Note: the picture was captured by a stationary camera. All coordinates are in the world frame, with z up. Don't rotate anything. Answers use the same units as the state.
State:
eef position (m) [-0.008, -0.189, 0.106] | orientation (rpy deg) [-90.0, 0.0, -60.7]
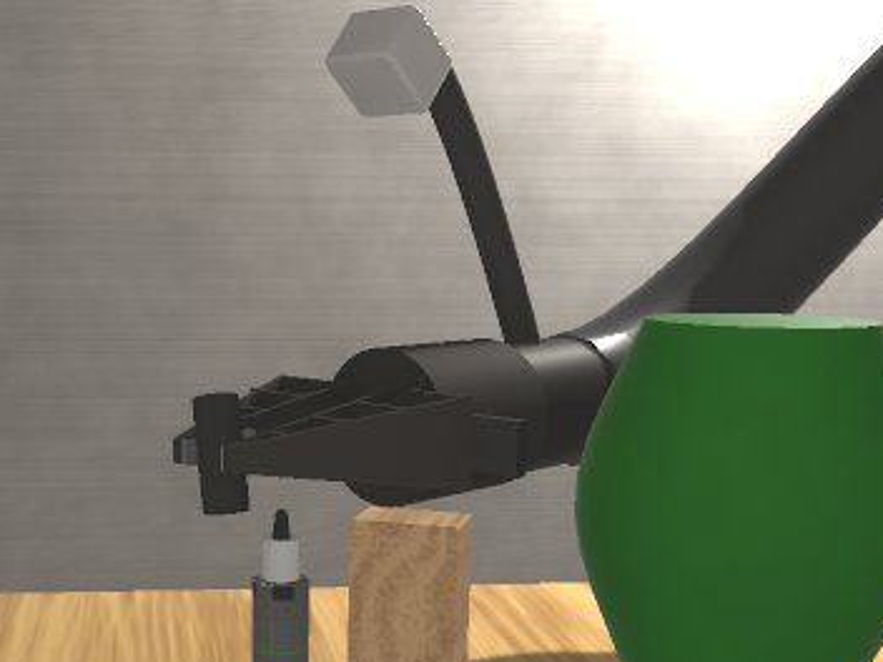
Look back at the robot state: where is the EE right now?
[-0.008, -0.189, 0.106]
